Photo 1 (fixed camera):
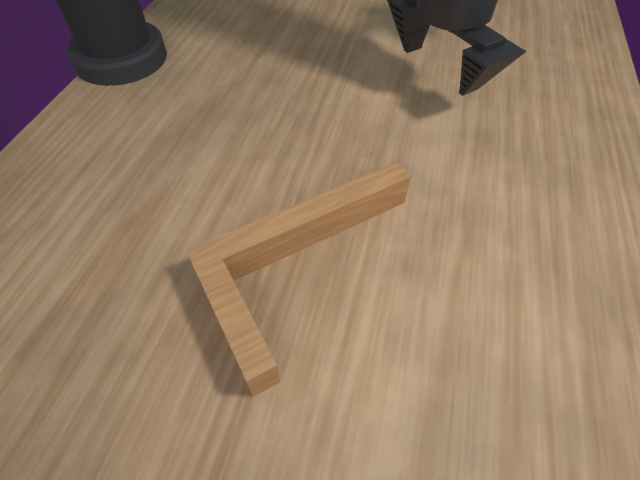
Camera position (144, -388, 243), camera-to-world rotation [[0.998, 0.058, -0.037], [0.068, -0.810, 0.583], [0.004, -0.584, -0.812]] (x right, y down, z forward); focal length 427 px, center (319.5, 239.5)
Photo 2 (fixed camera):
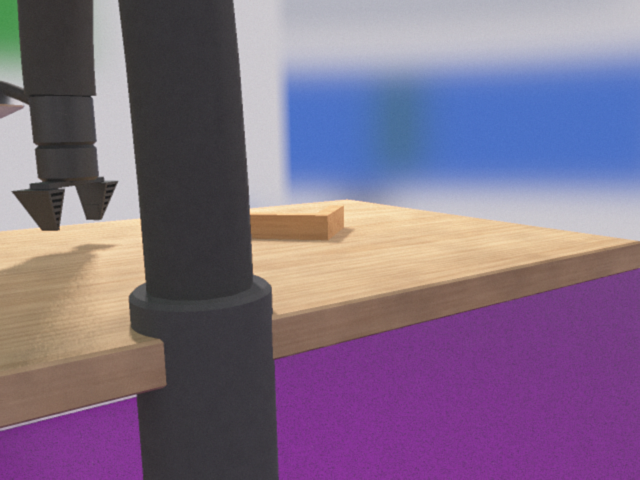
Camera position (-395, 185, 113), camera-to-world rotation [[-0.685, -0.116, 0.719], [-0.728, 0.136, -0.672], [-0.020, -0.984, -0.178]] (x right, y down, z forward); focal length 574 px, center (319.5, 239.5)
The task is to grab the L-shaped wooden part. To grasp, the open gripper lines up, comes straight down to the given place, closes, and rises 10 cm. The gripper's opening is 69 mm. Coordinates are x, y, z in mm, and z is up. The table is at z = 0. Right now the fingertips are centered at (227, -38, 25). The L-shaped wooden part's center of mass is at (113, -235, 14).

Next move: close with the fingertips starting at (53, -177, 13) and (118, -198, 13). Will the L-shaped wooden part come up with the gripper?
No
